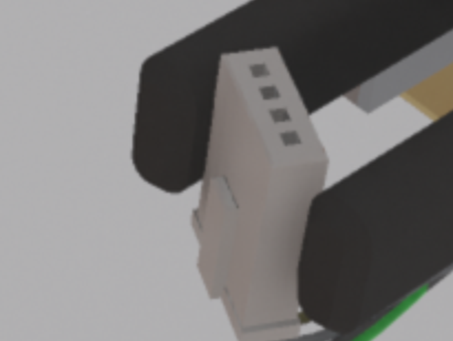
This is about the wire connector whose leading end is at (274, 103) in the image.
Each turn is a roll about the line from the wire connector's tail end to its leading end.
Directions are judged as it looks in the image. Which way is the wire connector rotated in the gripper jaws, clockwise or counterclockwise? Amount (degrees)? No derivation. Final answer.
26° clockwise

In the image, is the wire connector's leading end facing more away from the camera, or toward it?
Toward
